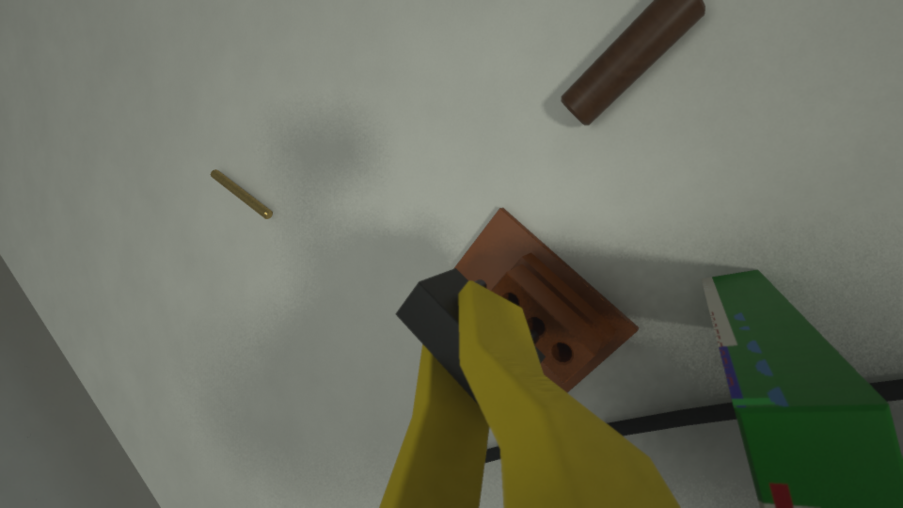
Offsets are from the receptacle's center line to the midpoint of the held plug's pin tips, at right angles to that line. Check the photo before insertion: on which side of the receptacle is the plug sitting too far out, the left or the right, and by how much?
The left, 8 mm
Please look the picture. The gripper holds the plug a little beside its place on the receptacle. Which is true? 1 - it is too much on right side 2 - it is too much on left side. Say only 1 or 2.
2
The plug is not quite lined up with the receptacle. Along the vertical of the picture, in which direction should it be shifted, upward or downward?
Downward
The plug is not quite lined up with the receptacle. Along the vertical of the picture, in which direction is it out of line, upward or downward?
Upward
